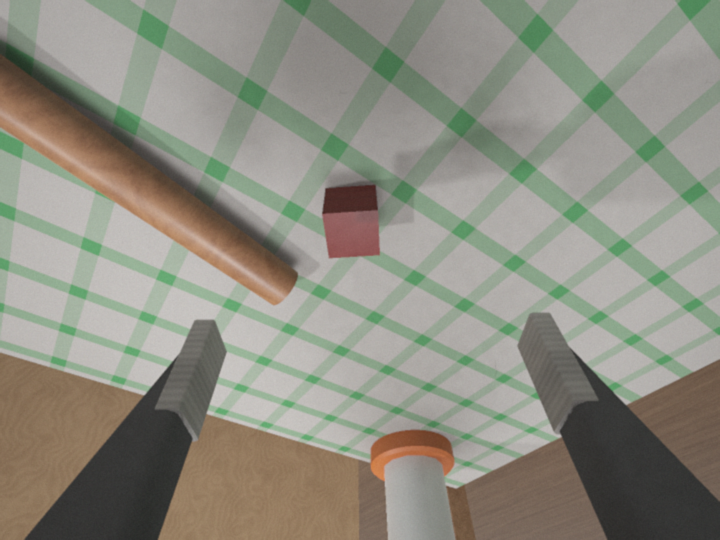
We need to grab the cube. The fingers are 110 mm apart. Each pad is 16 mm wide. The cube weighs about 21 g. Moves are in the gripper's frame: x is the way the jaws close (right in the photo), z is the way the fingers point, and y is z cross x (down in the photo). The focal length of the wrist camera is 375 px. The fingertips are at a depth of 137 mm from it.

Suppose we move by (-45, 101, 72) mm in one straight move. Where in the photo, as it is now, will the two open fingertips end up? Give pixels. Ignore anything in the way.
(222, 354) and (382, 351)

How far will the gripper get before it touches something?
All the way
